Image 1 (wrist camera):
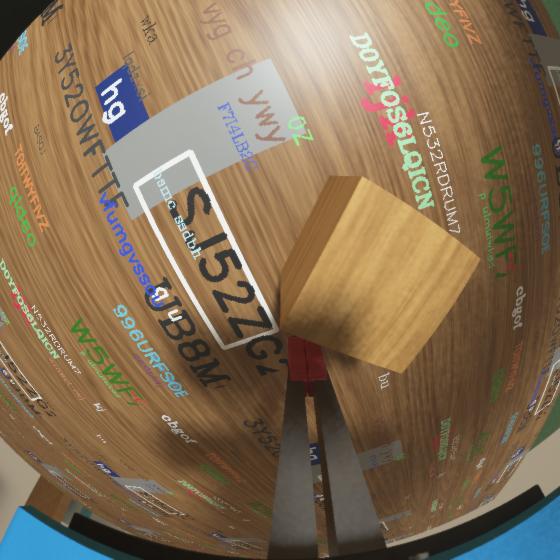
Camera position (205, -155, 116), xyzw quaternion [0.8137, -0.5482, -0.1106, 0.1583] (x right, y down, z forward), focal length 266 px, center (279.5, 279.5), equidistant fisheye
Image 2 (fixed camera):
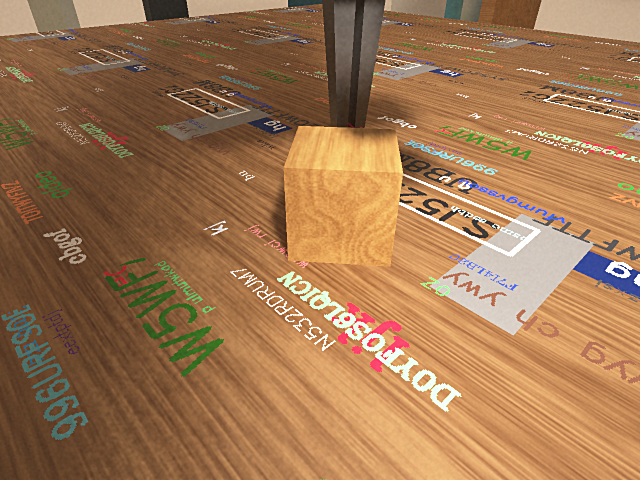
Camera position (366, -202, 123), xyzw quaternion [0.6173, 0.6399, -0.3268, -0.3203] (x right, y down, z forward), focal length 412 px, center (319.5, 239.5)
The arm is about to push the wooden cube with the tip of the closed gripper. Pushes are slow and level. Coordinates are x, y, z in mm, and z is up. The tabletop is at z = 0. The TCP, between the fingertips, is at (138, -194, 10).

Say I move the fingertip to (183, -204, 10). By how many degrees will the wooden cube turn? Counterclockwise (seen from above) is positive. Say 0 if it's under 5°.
28

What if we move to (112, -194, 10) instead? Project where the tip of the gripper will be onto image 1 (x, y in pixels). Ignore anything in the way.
(283, 379)

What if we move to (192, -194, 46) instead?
(386, 276)

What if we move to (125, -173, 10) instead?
(255, 351)
